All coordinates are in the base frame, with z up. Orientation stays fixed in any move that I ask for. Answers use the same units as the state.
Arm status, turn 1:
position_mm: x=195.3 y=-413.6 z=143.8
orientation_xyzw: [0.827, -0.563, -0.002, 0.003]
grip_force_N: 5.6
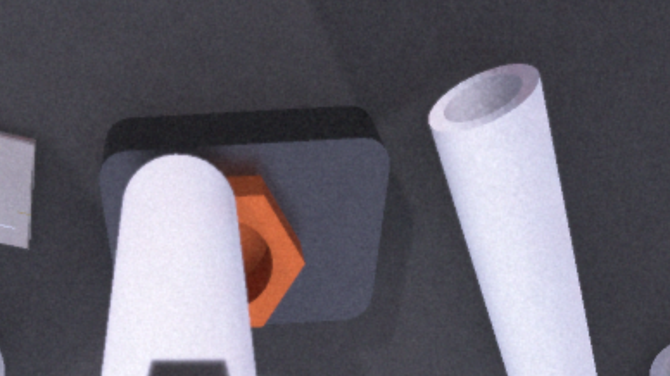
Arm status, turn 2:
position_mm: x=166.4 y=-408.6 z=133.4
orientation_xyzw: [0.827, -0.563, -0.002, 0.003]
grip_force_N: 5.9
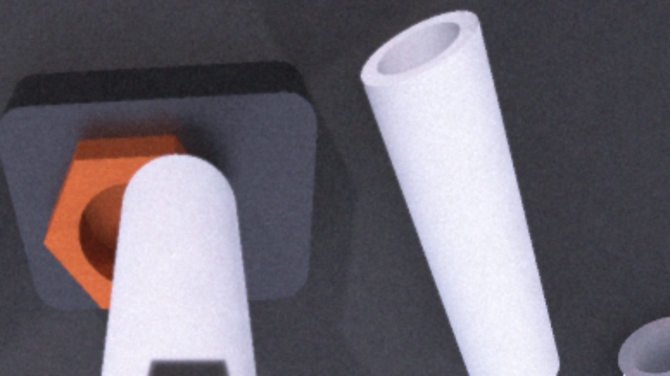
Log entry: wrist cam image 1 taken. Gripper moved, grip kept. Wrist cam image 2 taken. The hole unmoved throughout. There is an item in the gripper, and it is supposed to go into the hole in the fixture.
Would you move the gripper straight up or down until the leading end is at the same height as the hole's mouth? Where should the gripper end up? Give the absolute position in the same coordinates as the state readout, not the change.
x=166.4 y=-408.6 z=133.0
